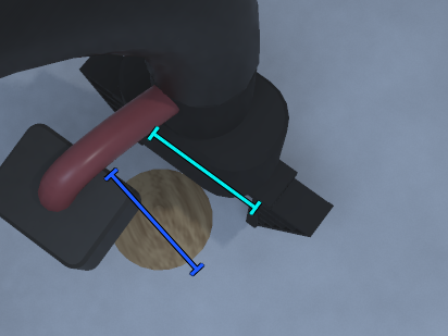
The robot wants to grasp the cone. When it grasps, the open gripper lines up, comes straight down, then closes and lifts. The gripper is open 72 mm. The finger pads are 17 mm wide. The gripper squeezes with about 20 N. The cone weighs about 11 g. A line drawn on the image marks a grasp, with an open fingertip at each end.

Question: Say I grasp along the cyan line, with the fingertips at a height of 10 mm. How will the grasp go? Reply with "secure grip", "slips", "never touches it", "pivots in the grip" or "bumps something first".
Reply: never touches it
